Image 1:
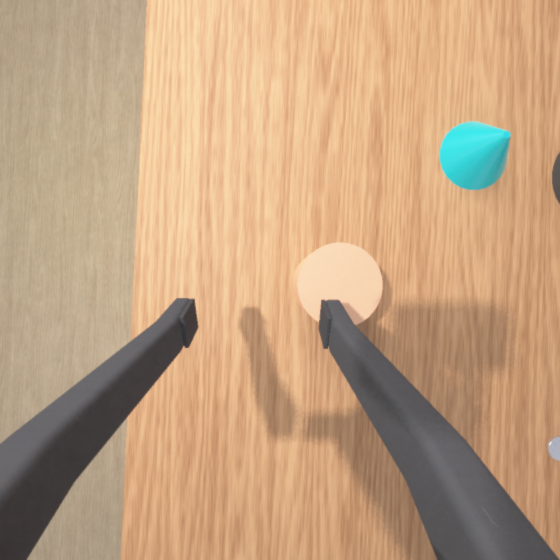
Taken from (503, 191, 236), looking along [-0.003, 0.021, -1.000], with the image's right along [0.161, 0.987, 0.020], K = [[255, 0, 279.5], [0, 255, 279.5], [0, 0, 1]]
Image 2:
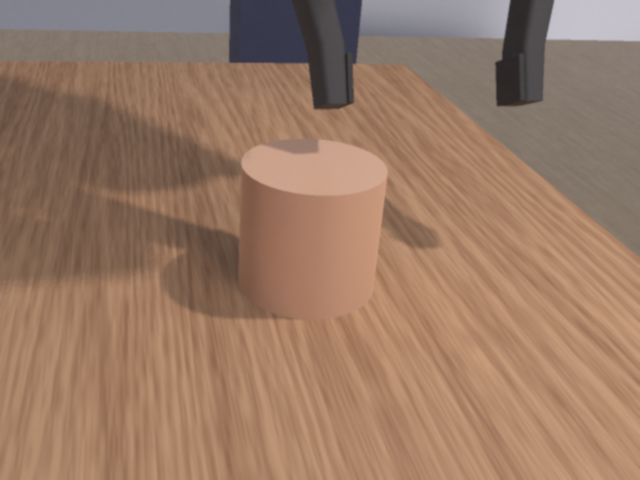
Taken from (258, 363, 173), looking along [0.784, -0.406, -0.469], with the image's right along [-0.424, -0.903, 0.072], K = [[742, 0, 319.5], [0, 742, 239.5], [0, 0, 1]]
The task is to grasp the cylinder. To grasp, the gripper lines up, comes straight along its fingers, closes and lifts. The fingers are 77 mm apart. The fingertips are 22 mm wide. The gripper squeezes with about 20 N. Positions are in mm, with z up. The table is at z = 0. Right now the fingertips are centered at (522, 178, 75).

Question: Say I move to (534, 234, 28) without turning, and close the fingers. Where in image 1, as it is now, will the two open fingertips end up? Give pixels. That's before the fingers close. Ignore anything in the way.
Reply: (285, 309) and (379, 310)

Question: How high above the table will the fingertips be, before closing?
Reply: 28 mm

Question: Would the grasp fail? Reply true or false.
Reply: false

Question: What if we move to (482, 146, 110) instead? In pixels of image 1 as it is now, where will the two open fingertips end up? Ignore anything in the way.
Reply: (96, 252) and (254, 254)

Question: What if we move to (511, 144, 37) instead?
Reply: (165, 300) and (265, 301)
